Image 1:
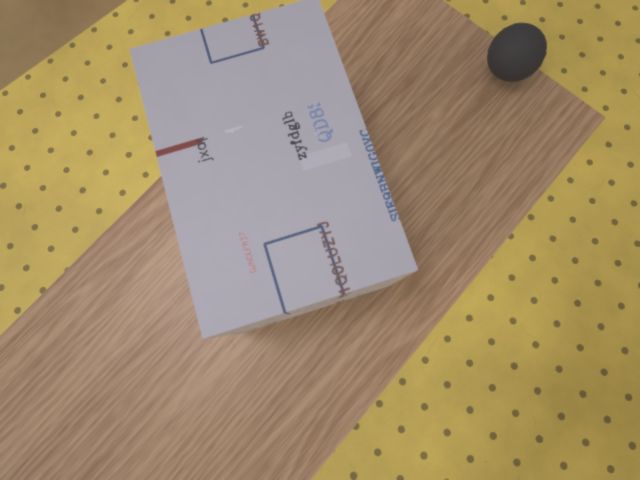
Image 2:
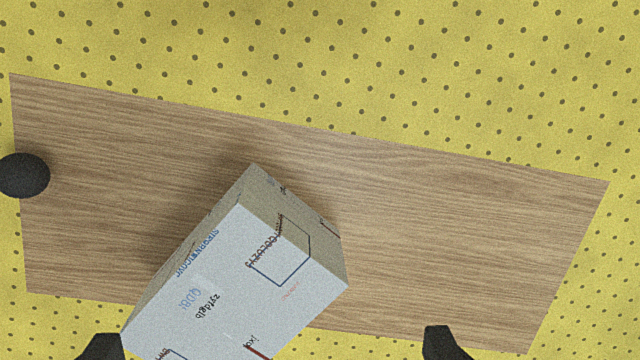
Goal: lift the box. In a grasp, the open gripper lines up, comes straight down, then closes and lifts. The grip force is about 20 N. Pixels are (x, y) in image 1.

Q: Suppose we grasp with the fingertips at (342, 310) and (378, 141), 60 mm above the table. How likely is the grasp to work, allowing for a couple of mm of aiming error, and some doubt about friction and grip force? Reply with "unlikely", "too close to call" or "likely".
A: unlikely
